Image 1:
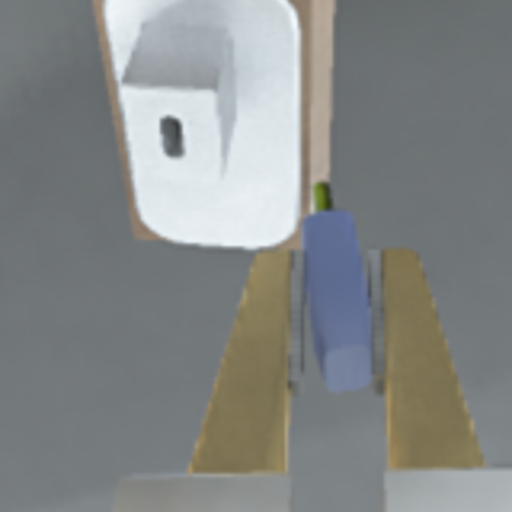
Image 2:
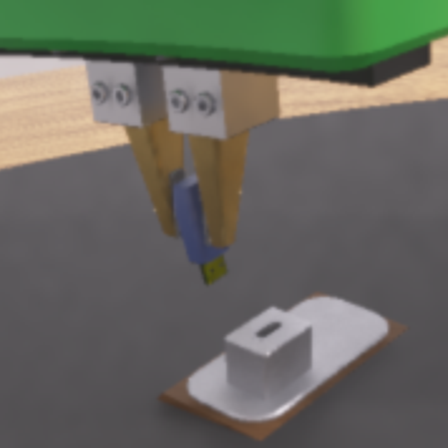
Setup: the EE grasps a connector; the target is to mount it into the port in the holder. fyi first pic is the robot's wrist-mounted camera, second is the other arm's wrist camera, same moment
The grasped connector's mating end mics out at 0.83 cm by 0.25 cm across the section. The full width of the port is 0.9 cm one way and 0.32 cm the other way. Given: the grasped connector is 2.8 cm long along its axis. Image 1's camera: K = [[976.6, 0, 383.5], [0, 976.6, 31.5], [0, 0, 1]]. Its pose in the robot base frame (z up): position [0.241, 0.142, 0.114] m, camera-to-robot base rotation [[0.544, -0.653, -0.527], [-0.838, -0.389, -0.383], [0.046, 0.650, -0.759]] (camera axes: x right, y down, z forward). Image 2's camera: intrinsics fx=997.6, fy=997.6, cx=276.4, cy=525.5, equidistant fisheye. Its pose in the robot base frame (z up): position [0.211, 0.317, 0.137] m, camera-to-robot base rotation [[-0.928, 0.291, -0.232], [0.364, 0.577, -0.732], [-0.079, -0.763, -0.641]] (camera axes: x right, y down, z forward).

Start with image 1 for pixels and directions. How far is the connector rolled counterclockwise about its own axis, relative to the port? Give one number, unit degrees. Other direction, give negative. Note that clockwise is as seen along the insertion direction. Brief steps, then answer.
Across its tip, its midline runs from (312, 201) to (329, 199)
Matched to the port, that would run from (312, 200) to (329, 199)
So it's rolled about 2° counterclockwise
Final answer: 2
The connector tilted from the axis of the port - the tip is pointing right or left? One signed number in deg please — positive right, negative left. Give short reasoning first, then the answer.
Tip at (321, 200)
20 mm back along its center line: (339, 314)
If it were straight, that would be at (306, 321)
The difference has a component of 29.9 px right
At about 7.8 px/mm, that's 29.9 / 7.8 = 3.8 mm
Its tail end leans asin(3.8 / 20) = 11° that way, so its tip points left
Final answer: -11
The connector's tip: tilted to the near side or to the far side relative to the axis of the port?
Far side
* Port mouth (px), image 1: (172, 137)
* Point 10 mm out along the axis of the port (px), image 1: (157, 191)
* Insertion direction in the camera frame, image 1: [0.04, -0.65, 0.76]
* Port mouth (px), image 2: (268, 329)
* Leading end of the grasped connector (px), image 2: (216, 278)
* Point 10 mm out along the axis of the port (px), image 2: (268, 295)
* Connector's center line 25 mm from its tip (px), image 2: (192, 191)
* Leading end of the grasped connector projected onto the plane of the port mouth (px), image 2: (217, 295)
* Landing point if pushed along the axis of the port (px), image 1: (324, 173)
